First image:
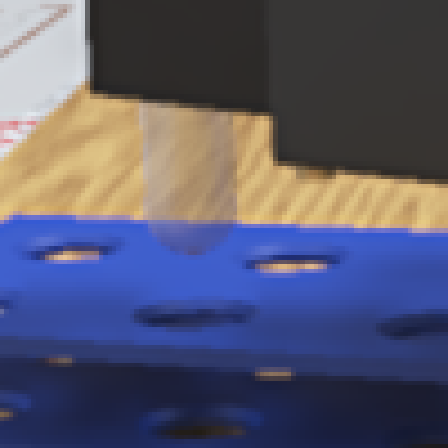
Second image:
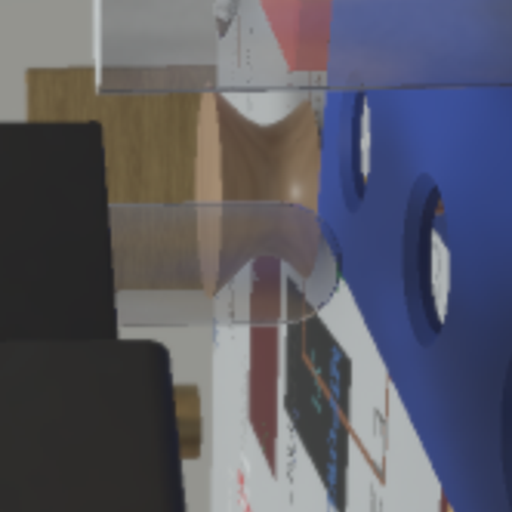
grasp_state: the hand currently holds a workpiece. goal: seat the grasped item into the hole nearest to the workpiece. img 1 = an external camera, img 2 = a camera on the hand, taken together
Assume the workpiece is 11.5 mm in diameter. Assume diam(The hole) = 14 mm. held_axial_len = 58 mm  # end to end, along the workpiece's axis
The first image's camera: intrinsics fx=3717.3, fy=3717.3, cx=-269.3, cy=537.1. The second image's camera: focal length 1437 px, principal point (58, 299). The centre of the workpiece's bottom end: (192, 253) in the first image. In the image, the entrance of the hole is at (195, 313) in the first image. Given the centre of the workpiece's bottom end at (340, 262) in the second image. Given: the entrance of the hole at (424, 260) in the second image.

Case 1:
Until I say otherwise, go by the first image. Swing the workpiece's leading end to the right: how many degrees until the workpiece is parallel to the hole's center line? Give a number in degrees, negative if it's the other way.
0
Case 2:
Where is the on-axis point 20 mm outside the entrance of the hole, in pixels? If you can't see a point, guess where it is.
(189, 160)
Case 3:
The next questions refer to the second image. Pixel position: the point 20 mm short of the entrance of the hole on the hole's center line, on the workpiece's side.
(211, 264)
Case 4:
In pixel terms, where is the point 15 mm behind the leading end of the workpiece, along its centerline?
(180, 264)
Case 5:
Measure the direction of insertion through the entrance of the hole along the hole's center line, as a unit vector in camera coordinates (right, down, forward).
[1.00, -0.02, 0.01]
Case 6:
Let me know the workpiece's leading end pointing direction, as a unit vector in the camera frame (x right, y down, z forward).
[1.00, -0.01, 0.01]
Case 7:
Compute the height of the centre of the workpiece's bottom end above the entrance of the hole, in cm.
0.79 cm
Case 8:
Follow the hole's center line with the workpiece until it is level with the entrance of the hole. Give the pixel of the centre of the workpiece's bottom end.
(424, 261)
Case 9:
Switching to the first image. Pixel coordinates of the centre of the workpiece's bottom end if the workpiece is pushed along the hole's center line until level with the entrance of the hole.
(195, 313)
